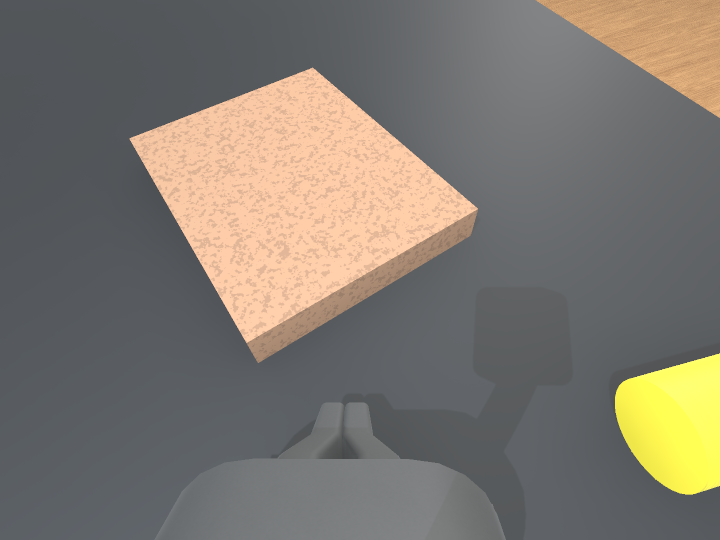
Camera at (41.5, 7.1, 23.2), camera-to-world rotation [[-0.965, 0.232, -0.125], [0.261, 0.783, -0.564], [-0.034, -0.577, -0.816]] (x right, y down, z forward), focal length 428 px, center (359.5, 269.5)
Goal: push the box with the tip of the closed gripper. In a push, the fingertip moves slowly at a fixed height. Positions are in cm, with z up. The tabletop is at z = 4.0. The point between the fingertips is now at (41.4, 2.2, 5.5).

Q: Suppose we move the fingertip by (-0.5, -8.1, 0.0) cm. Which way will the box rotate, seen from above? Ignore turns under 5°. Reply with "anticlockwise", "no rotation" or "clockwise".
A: no rotation

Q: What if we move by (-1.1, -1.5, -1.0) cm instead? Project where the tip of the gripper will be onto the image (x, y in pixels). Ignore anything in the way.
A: (363, 394)

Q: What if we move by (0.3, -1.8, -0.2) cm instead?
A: (329, 388)

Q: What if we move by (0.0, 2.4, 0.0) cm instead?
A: (361, 491)

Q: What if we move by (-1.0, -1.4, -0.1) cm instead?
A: (360, 389)
